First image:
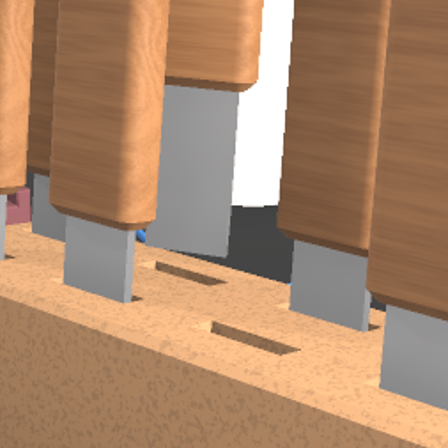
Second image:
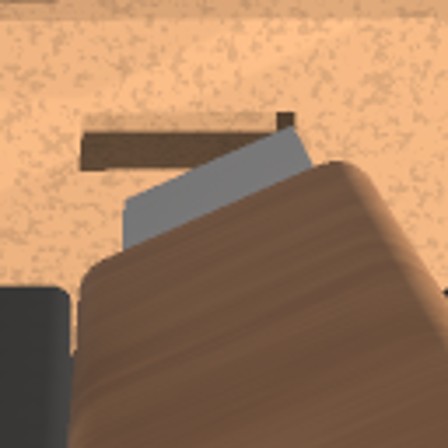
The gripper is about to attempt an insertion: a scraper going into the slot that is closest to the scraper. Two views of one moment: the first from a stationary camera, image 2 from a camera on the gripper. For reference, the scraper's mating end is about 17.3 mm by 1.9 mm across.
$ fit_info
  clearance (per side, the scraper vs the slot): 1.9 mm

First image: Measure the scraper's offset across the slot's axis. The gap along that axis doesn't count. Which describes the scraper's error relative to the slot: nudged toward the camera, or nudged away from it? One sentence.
It's nudged toward the camera.
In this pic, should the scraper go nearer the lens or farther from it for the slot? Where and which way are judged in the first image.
Farther
